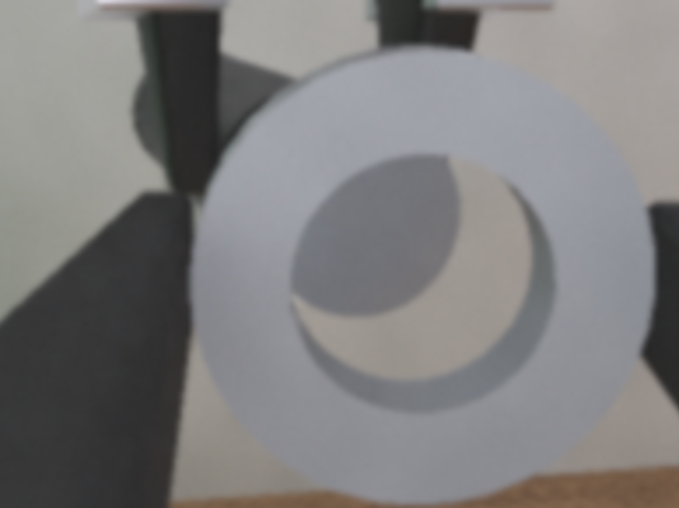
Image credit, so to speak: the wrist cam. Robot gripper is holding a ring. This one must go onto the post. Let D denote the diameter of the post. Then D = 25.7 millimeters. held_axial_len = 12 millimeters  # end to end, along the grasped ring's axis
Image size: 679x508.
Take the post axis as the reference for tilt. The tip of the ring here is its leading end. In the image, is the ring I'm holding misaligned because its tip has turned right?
Yes

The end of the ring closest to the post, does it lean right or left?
It leans right.

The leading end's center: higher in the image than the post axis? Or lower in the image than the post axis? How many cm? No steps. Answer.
0.19 cm lower

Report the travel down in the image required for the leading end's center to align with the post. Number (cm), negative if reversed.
-0.19
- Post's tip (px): (363,218)
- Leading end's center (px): (409,262)
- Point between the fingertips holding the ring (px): (413,267)
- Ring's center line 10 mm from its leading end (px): (420,282)
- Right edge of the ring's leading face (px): (622,261)
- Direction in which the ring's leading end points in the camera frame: [-0.01, -0.21, 0.98]
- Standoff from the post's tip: 1.72 cm
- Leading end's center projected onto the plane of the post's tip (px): (365,233)
